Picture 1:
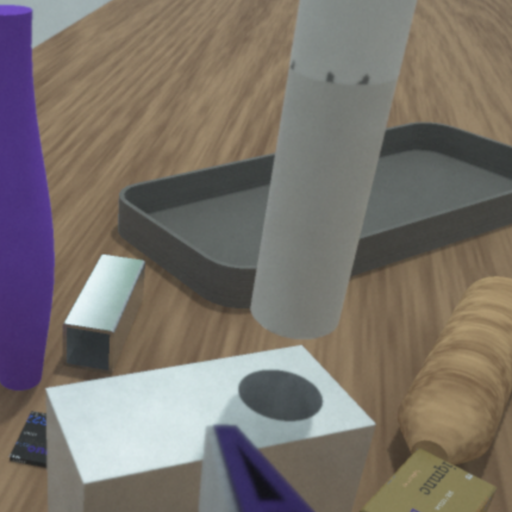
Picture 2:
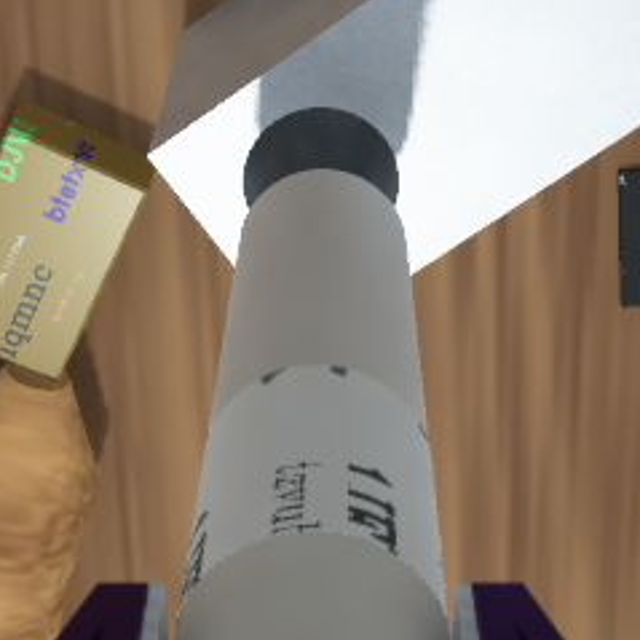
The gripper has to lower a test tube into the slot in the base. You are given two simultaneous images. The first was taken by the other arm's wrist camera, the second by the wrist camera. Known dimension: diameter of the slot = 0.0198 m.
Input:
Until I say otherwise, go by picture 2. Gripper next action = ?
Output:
It's lined up and straight, so push it straight in.
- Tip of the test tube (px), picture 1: [293, 316]
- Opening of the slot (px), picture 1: [280, 394]
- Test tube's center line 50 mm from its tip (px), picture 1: [337, 96]
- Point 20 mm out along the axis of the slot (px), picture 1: [293, 323]
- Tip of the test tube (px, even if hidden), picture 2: [322, 246]
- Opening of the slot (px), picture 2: [321, 182]
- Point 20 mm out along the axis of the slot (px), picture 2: [321, 240]
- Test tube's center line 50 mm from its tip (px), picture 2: [318, 441]
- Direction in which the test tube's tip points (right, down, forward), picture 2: [0.01, -0.37, 0.93]
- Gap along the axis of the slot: 22 mm
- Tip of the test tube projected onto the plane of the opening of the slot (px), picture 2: [322, 183]
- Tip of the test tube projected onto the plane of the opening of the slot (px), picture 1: [279, 393]
